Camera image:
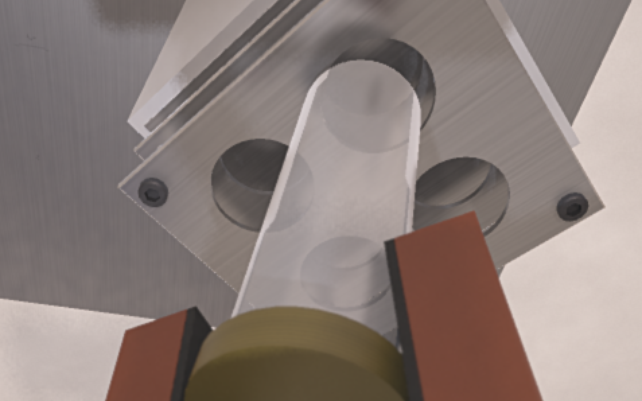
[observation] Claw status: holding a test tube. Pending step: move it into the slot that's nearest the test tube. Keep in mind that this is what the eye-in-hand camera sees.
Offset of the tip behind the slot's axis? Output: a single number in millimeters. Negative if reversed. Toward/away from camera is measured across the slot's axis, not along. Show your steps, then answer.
Tip at [361, 116], slot at [377, 99]
Gap along the axis ≈ 9.2 mm
Pushed straight in, it lands at [358, 96]
Its miss has a component of 7.3 px toward the viewer
Scale that way ≈ 5.15 px/mm
Offset = 7.3 / 5.15 = 1.4 mm
=> -1.4
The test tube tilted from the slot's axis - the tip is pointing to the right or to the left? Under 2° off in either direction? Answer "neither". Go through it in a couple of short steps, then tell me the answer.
Tip at [361, 116]
50 mm back along its center line: [322, 306]
If it were straight, that would be at [386, 286]
The difference has a component of 67.5 px to the left
At about 7.95 px/mm, that's 67.5 / 7.95 = 8.5 mm
Its rear end leans asin(8.5 / 50) = 10° that way, so its tip points to the right
=> Right
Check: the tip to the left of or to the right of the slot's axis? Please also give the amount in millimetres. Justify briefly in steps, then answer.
Tip at [361, 116], slot at [377, 99]
Gap along the axis ≈ 9.2 mm
Pushed straight in, it lands at [358, 96]
Its miss has a component of 18.0 px to the left
Scale that way ≈ 5.32 px/mm
Offset = 18.0 / 5.32 = 3.4 mm
=> 3.4 mm left
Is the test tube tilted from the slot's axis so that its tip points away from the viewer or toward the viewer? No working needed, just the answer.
Toward
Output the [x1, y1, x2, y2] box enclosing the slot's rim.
[319, 38, 435, 153]
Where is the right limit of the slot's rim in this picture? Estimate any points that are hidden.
[435, 85]
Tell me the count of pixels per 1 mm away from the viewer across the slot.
5.1
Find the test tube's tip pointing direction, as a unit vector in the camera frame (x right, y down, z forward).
[0.17, -0.73, 0.66]
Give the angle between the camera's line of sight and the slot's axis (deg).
23
